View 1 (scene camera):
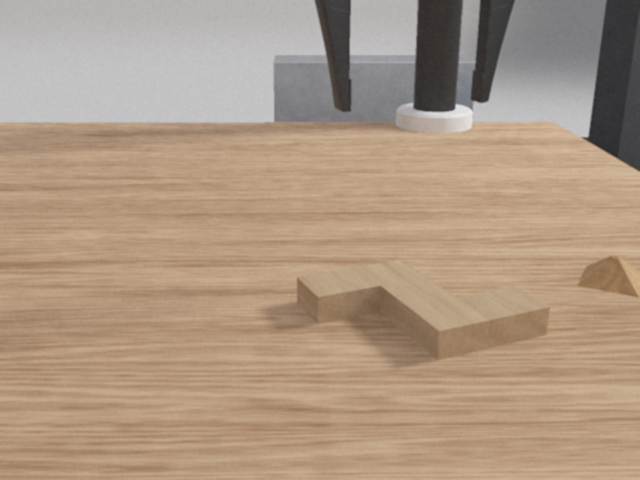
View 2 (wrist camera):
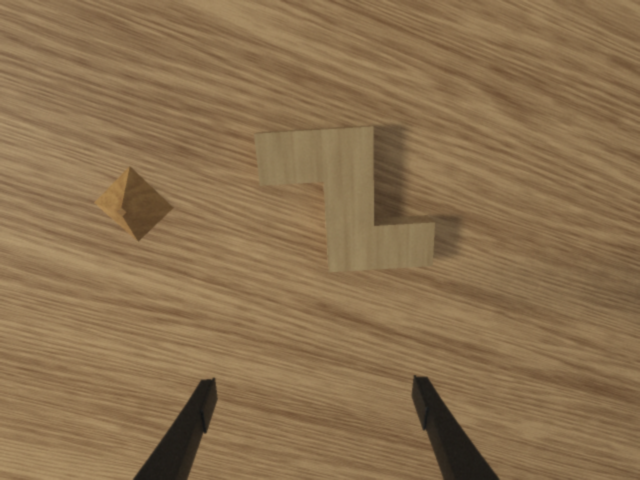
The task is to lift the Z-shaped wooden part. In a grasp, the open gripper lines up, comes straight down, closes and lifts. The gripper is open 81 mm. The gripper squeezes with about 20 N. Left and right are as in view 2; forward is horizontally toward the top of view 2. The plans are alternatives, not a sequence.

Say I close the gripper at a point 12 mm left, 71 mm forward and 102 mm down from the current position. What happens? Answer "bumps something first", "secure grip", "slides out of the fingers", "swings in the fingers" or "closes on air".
bumps something first

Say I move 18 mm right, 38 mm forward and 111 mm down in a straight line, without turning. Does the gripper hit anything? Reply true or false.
true

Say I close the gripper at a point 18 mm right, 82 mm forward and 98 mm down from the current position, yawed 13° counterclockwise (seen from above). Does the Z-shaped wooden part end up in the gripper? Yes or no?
No

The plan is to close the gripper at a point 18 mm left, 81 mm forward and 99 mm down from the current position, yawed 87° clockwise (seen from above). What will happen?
It's held firmly, and lifts cleanly.

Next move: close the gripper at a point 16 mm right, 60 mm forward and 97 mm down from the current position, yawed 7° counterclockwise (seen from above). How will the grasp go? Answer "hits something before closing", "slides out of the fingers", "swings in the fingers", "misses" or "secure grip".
secure grip

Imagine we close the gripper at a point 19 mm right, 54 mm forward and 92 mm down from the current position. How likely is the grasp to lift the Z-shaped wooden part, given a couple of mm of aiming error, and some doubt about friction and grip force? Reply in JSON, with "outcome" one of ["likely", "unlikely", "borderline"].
{"outcome": "likely"}

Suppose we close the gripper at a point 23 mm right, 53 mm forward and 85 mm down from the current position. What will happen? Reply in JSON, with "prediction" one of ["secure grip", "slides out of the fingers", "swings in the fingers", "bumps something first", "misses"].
{"prediction": "misses"}

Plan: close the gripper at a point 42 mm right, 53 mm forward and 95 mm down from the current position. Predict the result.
It's held firmly, and lifts cleanly.

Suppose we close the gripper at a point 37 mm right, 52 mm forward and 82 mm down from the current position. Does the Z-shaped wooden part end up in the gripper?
No

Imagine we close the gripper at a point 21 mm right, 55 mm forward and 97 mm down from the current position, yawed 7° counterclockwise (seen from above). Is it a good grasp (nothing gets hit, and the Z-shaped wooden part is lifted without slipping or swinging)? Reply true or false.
true

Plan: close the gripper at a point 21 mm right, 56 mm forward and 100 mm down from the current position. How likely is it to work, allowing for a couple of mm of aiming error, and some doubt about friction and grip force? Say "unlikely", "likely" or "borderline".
likely
